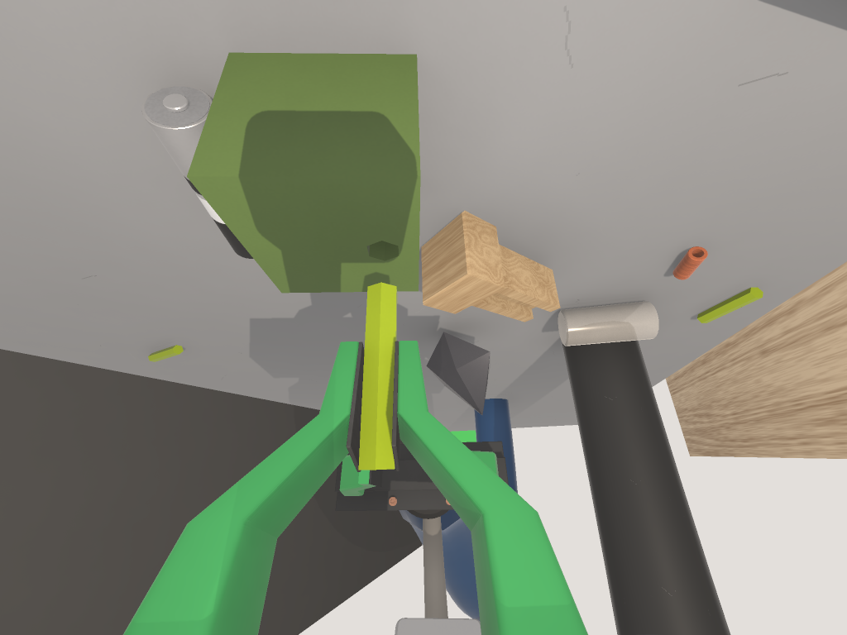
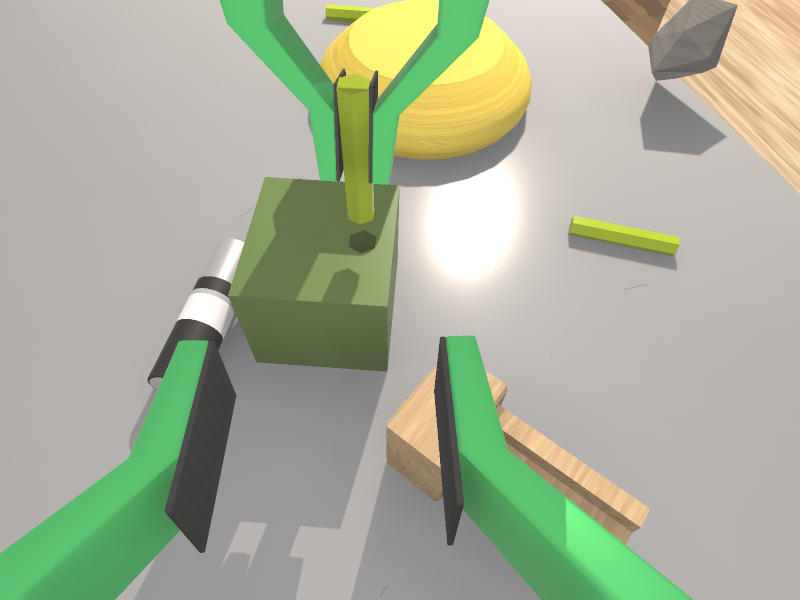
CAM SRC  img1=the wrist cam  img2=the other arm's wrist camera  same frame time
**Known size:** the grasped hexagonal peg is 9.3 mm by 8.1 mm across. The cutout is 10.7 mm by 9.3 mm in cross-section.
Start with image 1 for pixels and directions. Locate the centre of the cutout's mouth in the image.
(383, 251)

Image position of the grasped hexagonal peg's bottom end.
(382, 290)

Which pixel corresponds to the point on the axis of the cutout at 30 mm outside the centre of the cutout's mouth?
(380, 345)

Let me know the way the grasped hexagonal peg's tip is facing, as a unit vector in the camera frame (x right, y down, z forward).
[-0.02, -0.92, 0.40]

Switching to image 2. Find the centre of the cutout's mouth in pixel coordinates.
(362, 241)

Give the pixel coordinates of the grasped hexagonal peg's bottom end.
(361, 214)

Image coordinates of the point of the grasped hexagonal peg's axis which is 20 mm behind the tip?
(358, 166)

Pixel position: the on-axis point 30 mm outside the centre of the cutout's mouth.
(358, 175)

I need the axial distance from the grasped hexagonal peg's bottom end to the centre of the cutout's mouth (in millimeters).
13.4

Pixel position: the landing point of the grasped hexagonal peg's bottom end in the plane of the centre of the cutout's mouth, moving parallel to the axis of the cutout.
(362, 241)

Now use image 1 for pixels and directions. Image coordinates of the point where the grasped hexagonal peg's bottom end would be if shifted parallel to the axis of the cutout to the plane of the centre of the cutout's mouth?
(383, 251)

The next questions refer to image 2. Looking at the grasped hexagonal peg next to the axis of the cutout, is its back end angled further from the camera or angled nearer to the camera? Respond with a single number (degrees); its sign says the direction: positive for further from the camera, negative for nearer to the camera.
0

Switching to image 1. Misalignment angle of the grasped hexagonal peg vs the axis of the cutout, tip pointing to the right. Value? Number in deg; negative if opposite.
0
